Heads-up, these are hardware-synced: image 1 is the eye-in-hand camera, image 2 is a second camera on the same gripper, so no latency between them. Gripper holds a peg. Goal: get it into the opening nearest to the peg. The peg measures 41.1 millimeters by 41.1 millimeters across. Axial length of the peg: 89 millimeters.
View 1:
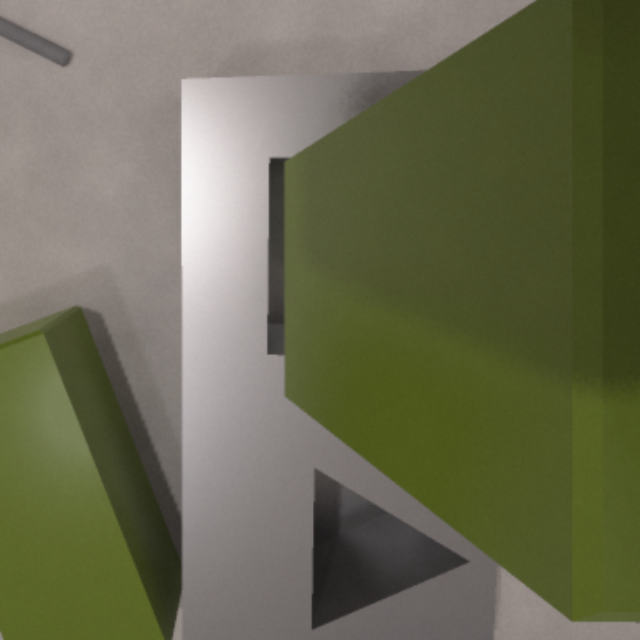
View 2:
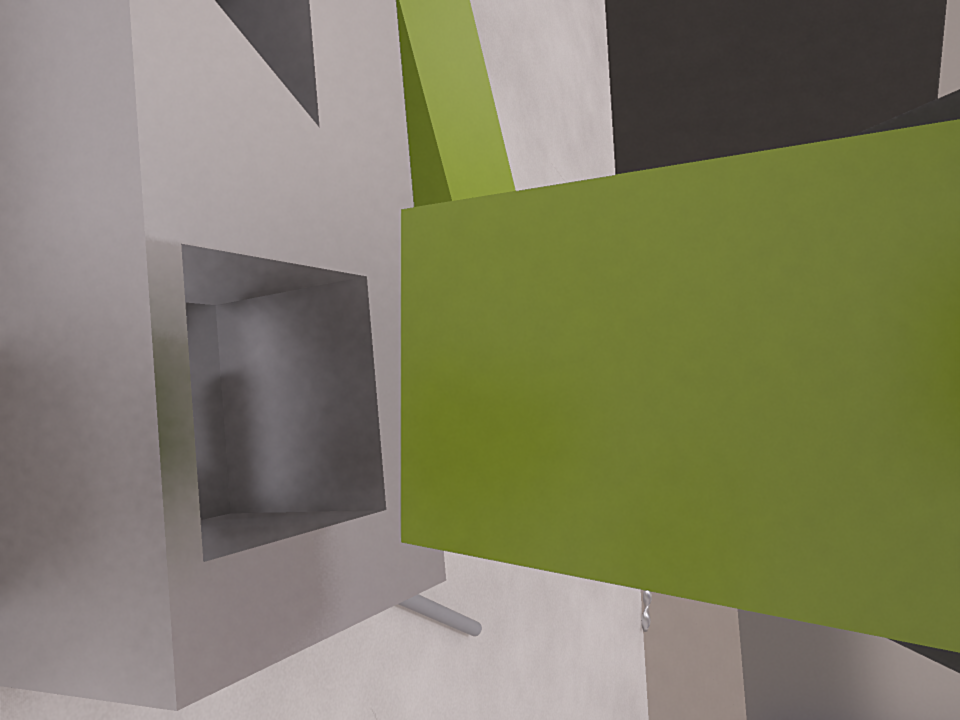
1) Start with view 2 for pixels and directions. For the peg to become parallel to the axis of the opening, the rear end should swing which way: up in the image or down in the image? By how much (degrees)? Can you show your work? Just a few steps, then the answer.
Tip at (492, 373)
50 mm back along its center line: (871, 378)
If it were straight, that would be at (877, 330)
The difference has a component of 45.1 px down in the image
At about 9.03 px/mm, that's 45.1 / 9.03 = 5.0 mm
Its rear end leans asin(5.0 / 50) = 6° that way, so its tip points up in the image
Final answer: up, 6°
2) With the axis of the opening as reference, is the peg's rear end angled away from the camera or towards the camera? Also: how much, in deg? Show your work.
If it were straight, the peg would be seen about 64° from end-on
It's seen about 53° from end-on
Its rear end leans 64 - 53 = 11° towards the camera, so its tip points away from the camera
Final answer: towards, 11°
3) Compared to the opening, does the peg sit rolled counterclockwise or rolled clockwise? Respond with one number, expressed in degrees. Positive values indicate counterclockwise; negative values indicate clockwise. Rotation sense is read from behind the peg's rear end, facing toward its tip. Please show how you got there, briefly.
Across its tip, its midline runs from (492, 239) to (492, 506)
Matched to the opening, that would run from (492, 239) to (492, 506)
So it's rolled about 0°
Final answer: 0
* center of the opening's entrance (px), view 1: (371, 258)
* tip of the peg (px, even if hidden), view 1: (400, 278)
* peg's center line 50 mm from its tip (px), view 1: (561, 285)
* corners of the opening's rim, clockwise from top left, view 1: (269, 157), (484, 154), (476, 361), (267, 354)
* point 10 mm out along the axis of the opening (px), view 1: (378, 262)
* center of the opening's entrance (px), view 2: (298, 395)
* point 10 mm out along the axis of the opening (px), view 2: (346, 390)
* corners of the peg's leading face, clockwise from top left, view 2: (400, 221), (562, 254), (562, 489), (400, 529)
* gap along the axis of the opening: 36.3 mm
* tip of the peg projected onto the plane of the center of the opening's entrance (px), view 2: (298, 394)
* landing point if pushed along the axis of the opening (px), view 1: (371, 258)
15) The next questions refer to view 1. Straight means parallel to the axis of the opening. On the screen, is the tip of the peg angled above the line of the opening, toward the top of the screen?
No
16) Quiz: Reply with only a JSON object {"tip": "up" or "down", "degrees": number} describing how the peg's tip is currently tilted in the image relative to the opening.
{"tip": "down", "degrees": 6}
